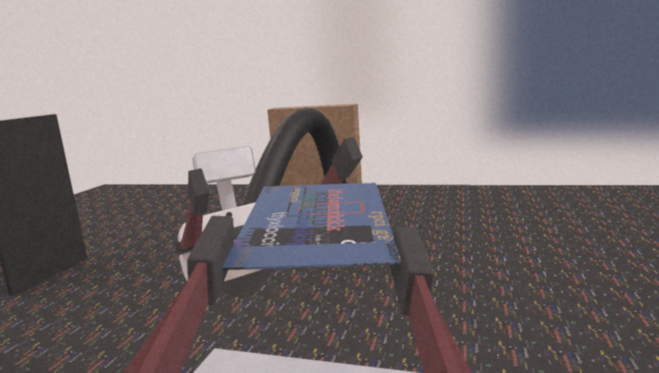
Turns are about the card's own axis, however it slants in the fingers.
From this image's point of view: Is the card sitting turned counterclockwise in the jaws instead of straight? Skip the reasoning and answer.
Yes

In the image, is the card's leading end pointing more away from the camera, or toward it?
Away

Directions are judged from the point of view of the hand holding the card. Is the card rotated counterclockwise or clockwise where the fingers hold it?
Counterclockwise
